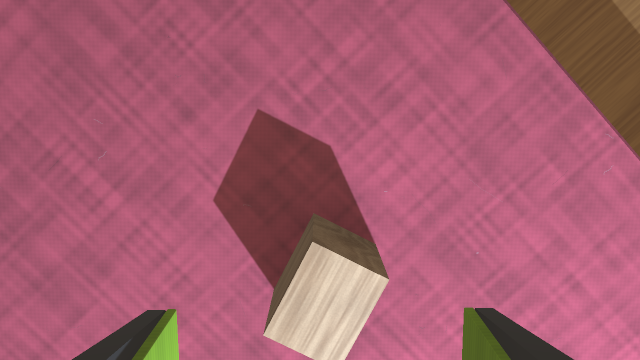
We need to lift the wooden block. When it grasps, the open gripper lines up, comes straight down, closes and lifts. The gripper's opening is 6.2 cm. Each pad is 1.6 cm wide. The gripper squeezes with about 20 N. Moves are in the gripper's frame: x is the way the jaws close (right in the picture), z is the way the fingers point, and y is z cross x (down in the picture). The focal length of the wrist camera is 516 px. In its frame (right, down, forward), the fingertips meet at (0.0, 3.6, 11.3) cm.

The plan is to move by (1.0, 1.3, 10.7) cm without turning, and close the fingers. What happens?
It slips out as the fingers close.

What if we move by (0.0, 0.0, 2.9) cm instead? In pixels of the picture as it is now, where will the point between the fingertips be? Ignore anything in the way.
(320, 292)

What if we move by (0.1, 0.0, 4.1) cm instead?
(323, 277)

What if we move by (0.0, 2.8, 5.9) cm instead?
(320, 337)

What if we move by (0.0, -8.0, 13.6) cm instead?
(318, 36)

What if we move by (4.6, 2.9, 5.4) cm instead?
(458, 346)

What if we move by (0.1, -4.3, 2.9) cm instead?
(322, 136)

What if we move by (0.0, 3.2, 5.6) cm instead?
(320, 353)
